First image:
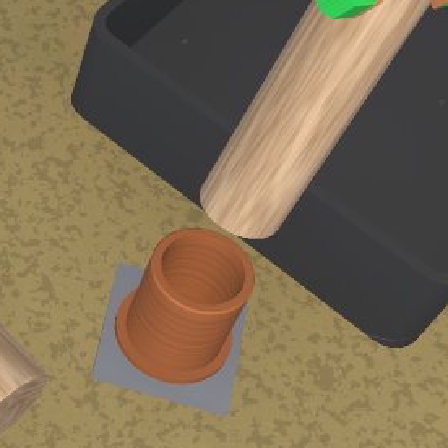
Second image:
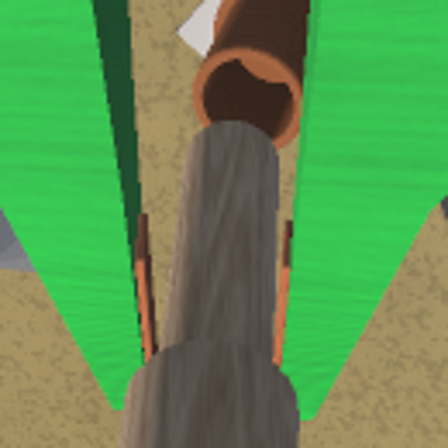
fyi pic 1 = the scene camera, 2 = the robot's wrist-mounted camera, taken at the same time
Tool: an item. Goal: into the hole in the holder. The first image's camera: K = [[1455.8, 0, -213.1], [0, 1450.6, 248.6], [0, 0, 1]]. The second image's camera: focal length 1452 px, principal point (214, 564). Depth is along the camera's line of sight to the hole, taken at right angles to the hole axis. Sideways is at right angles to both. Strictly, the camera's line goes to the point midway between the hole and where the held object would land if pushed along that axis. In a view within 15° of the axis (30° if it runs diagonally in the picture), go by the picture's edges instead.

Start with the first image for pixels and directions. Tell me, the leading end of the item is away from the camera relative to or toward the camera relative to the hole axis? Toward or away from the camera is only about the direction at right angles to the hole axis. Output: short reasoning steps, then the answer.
The first image: leading end at (240, 206), hole at (203, 269)
The second image: leading end at (231, 165), hole at (247, 103)
Let g be the gap along the axis, d the offset away from the first image's camera, and s the offset to the right in the first image
s ≈ 1.2 mm
In the first image it looks 13.5 mm out along the axis: 0.6 g + 0.8 d = 13.5
In the second image it looks 10.0 mm out along the axis: 0.53 g - 0.74 d + 0.41 s = 10.0
Solving: g = 20.3 mm, d = 1.7 mm
Answer: away
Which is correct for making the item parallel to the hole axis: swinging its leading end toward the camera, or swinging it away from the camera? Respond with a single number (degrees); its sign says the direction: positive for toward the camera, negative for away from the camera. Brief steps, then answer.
If it were straight, the item would be seen about 39° from end-on
It's seen about 50° from end-on
Its rear end leans 50 - 39 = 11° away from the camera, so its leading end points toward the camera
Answer: -11
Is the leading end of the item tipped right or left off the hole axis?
left
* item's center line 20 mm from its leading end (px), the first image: (288, 131)
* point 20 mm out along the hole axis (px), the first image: (231, 211)
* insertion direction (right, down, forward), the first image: [-0.02, 0.55, 0.83]
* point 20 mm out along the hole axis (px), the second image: (219, 163)
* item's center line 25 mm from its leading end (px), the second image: (225, 246)
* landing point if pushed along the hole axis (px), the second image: (259, 103)
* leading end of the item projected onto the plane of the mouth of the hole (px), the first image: (211, 265)
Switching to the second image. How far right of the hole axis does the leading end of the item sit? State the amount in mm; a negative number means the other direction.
1.9
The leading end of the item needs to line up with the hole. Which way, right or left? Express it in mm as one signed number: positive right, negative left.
-1.9
